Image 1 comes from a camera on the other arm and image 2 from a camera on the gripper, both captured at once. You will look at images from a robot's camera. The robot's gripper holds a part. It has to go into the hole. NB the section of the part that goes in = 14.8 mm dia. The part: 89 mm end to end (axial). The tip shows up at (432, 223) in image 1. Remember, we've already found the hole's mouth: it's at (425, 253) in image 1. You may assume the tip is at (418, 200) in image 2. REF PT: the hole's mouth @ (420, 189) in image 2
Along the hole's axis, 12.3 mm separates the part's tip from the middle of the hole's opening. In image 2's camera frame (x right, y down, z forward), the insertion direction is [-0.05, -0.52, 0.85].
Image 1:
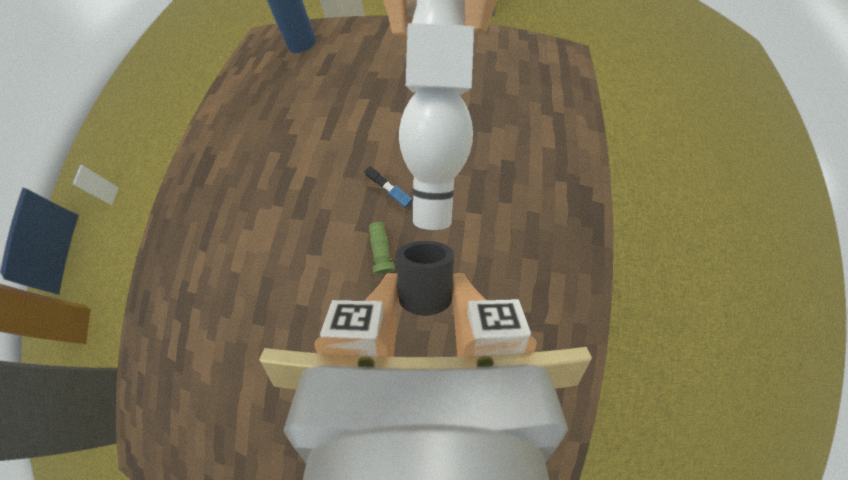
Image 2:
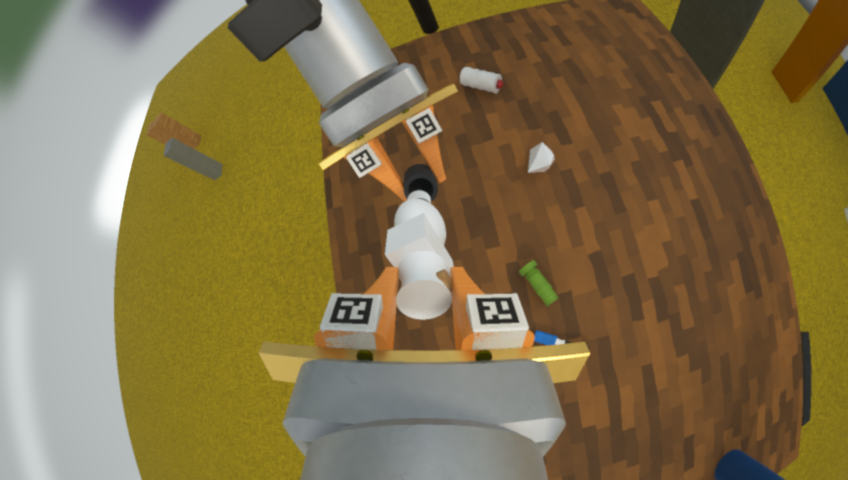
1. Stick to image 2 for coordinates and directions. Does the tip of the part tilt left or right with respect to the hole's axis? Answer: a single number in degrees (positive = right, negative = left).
1
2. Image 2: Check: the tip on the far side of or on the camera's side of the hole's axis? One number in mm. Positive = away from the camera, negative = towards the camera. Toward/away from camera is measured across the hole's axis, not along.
2
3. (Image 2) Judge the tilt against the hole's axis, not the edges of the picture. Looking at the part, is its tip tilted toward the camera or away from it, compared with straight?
toward
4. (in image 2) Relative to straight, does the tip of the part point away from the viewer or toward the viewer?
toward
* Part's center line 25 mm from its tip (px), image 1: (434, 158)
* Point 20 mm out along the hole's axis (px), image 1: (424, 205)
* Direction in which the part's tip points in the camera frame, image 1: [-0.03, 0.91, 0.40]
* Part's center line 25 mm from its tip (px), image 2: (419, 220)
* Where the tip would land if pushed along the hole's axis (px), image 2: (418, 193)
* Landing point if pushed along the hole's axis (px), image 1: (431, 251)
